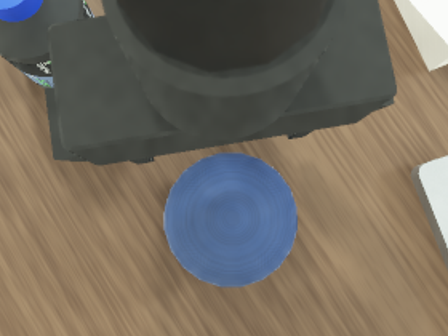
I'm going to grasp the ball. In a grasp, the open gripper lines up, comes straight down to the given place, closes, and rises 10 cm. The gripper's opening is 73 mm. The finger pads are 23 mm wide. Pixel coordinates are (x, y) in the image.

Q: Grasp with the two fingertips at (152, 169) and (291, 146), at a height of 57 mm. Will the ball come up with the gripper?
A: No.
